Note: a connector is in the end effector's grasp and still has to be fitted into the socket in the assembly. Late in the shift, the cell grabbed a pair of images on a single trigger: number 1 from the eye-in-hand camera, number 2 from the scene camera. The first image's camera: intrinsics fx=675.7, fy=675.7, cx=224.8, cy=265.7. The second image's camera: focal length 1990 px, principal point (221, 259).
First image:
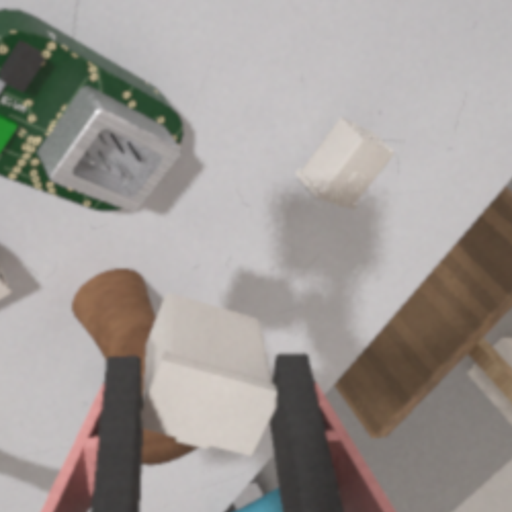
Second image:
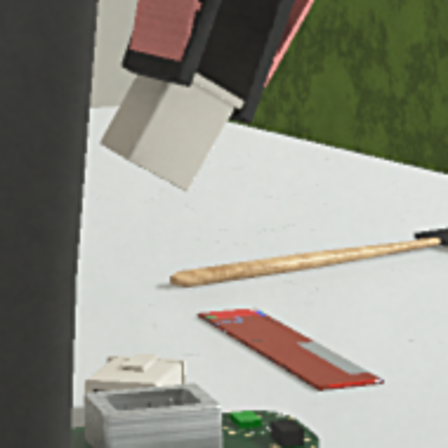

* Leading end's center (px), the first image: (202, 333)
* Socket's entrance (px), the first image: (119, 165)
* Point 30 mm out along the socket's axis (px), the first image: (164, 238)
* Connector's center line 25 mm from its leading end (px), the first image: (208, 407)
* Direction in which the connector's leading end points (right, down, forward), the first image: [-0.07, -0.44, 0.90]
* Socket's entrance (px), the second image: (152, 399)
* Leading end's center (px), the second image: (143, 168)
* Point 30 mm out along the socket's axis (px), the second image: (149, 279)
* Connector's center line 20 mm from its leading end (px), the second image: (183, 95)
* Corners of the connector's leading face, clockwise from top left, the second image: (96, 142), (159, 175), (189, 193), (126, 159)
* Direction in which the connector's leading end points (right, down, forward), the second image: [-0.49, 0.87, 0.04]
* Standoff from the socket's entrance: 56.6 mm
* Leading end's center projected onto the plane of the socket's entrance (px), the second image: (147, 394)
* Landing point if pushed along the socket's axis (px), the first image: (109, 177)
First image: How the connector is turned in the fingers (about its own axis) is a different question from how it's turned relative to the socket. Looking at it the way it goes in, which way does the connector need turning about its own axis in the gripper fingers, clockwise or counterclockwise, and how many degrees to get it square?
19° counterclockwise
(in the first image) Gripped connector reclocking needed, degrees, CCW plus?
+19°
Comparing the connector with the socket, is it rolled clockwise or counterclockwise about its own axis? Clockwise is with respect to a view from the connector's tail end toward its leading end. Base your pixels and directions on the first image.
Counterclockwise
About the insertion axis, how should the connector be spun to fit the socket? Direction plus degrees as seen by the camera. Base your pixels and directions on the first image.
CW 17°
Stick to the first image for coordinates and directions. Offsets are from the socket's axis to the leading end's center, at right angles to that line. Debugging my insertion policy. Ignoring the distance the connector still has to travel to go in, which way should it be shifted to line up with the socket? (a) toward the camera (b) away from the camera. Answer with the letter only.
a
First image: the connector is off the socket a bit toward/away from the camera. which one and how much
away, 2.0 mm
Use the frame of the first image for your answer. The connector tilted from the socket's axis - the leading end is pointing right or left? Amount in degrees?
Right, 13°
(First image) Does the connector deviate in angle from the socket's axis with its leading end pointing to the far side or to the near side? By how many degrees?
Far side, 28°
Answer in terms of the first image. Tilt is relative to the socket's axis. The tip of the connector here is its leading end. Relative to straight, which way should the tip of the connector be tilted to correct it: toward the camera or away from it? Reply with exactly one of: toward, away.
toward
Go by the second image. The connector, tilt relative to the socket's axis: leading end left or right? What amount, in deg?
Left, 30°
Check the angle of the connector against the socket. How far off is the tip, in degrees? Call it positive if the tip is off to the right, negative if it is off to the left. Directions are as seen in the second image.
-30°
